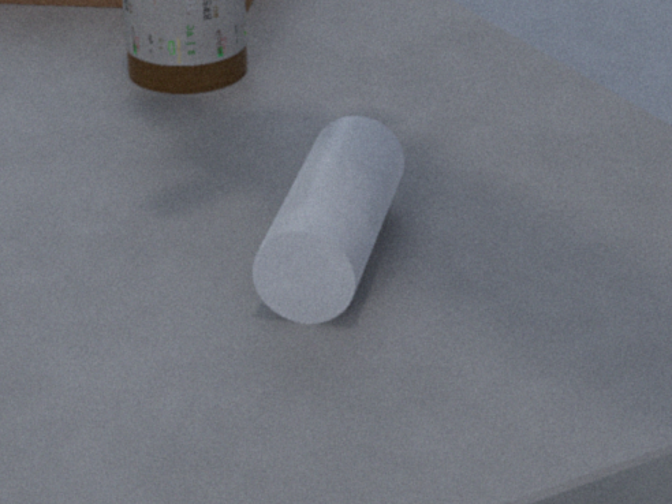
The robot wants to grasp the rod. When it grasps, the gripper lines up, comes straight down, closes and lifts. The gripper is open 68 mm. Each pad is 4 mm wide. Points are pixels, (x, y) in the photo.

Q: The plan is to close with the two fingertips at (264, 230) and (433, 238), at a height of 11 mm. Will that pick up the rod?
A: Yes
